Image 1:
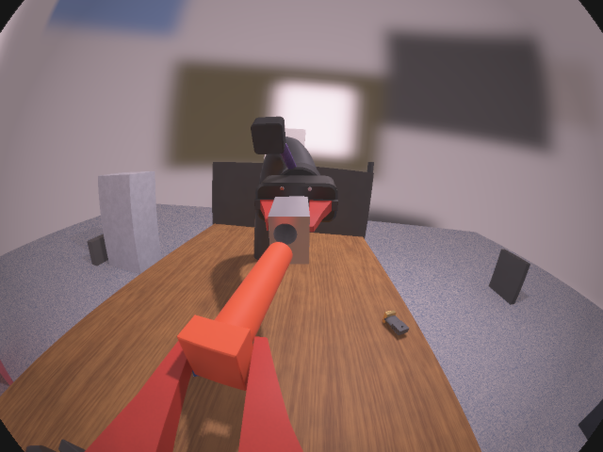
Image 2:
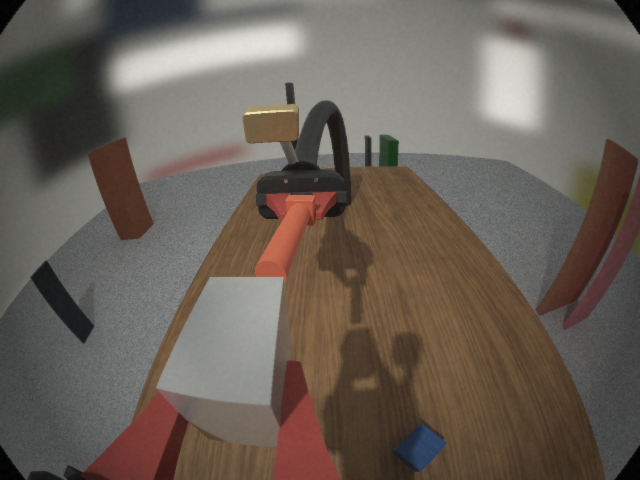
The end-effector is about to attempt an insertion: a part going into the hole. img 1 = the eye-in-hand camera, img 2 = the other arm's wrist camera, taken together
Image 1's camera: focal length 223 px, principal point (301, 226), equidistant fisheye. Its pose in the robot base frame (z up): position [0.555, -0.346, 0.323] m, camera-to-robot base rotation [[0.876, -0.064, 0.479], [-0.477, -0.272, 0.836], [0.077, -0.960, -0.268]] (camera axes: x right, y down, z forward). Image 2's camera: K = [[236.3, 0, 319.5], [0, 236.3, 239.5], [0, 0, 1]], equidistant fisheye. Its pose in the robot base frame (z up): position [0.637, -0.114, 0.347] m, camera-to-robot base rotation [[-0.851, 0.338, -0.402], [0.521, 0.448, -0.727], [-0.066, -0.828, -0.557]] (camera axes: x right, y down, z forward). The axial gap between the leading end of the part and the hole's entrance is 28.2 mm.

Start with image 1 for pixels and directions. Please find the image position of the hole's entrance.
(285, 234)
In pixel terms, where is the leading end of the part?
(279, 254)
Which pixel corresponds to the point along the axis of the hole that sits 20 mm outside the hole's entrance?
(283, 246)
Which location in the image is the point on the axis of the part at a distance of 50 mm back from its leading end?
(254, 295)
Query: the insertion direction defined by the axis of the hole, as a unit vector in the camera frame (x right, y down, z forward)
[-0.01, -0.40, 0.92]
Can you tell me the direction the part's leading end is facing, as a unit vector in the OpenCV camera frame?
[0.17, -0.32, 0.93]
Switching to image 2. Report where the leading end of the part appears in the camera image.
(270, 274)
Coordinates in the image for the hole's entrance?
(257, 304)
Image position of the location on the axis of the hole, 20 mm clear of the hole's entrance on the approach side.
(263, 279)
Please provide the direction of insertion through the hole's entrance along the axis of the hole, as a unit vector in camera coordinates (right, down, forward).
[0.06, 0.43, -0.90]
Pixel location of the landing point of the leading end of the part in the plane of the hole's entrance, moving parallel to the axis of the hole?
(263, 307)
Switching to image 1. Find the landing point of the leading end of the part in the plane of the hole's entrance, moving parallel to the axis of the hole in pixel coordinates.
(282, 236)
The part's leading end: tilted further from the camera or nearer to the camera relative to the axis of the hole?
further
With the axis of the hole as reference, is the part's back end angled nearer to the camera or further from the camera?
nearer
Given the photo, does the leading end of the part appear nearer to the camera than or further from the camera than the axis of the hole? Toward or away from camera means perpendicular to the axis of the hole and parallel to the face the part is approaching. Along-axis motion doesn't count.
further
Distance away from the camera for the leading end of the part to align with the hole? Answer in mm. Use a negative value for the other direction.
-2.3
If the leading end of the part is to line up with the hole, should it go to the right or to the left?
right
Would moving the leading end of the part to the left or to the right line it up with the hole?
right
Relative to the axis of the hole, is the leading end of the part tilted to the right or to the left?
right
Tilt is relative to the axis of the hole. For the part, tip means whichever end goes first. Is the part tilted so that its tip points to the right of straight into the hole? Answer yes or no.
yes
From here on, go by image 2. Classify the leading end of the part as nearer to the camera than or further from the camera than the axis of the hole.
further
